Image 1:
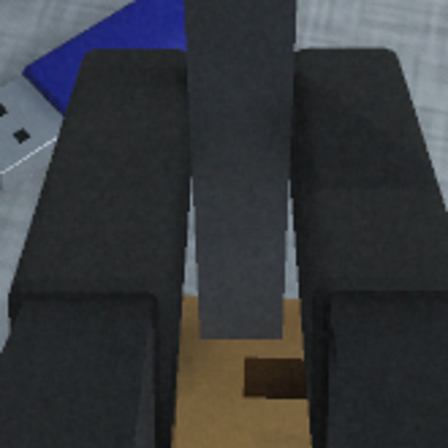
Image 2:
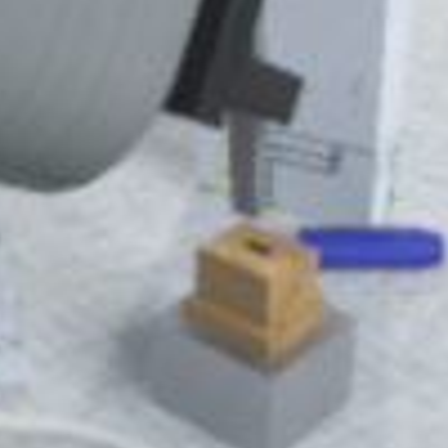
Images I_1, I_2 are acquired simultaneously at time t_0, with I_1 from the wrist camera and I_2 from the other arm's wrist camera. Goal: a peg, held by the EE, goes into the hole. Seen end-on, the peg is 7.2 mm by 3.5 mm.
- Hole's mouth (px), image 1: (285, 378)
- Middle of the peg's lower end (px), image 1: (241, 321)
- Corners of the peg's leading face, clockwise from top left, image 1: (200, 303), (281, 303), (282, 339), (199, 339)
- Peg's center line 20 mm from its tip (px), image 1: (240, 196)
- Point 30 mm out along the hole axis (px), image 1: (312, 193)
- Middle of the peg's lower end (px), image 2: (248, 212)
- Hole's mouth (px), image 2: (256, 248)
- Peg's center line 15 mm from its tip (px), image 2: (247, 149)
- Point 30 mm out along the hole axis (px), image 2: (261, 121)
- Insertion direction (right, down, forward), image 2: [-0.01, 0.86, 0.51]
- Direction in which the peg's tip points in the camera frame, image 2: [0.02, 0.87, 0.49]
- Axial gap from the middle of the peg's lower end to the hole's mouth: 6.1 mm
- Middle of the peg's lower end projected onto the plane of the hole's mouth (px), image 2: (247, 237)
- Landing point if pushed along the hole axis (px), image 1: (238, 353)

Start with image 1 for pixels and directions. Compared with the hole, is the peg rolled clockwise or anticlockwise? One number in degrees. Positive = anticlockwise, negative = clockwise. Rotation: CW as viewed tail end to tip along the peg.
1

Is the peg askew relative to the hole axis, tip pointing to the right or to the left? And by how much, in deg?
2° right

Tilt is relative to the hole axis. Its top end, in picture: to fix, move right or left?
right

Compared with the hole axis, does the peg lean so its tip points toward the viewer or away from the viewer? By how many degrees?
1° away

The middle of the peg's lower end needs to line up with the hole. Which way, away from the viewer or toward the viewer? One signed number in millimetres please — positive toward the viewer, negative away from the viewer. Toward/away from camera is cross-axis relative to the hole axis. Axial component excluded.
1.8

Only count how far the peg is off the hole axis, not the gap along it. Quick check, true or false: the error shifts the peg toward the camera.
False

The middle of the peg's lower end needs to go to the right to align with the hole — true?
Yes

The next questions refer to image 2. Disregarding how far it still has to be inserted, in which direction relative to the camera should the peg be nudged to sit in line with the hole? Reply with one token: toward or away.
toward
